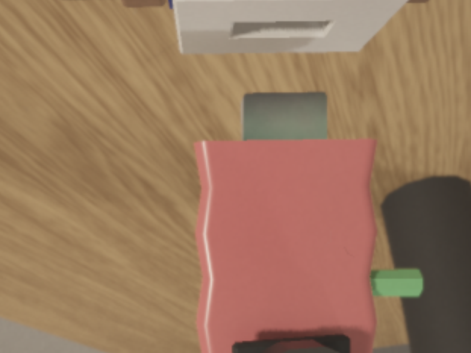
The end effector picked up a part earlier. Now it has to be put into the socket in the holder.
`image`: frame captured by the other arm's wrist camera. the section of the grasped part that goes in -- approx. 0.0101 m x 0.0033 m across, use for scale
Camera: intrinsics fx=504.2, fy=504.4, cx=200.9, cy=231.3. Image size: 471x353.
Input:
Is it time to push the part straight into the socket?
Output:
Yes. It's lined up and straight, so push it straight in.
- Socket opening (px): [280, 29]
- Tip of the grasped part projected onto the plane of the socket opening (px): [282, 29]
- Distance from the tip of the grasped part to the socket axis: 0.3 mm
